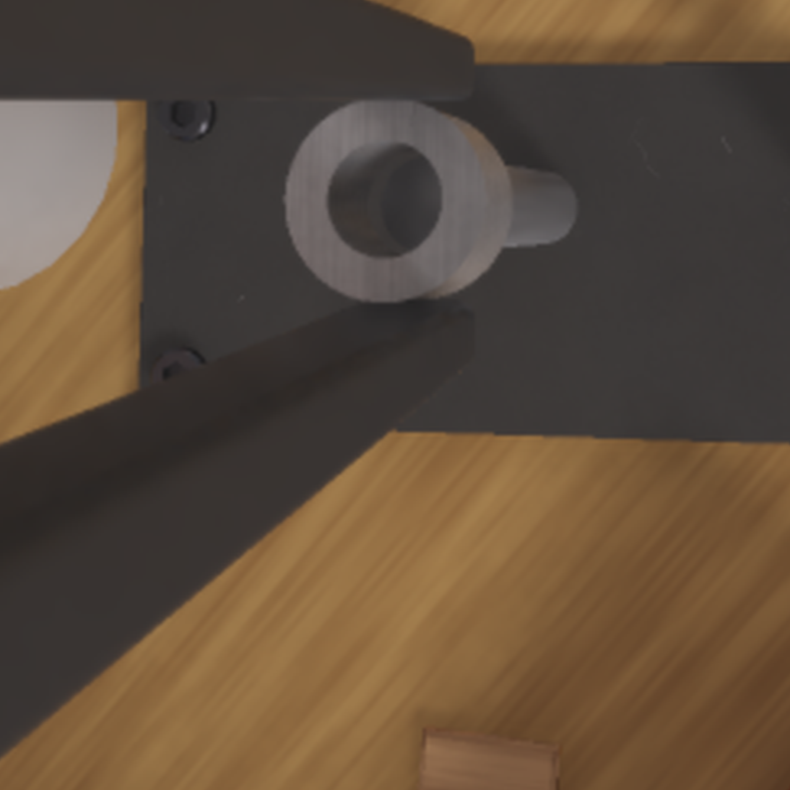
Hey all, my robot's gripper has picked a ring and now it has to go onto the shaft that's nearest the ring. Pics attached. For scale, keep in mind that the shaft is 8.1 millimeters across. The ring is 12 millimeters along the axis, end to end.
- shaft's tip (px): [427, 204]
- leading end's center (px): [420, 204]
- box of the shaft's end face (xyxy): [381, 156, 474, 253]
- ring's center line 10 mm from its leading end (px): [390, 200]
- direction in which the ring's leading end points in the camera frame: [0.12, 0.10, 0.99]
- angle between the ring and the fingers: 6°
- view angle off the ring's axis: 13°
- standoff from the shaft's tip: 1.1 mm
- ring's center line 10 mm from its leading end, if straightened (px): [383, 203]
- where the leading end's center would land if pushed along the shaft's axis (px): [424, 204]
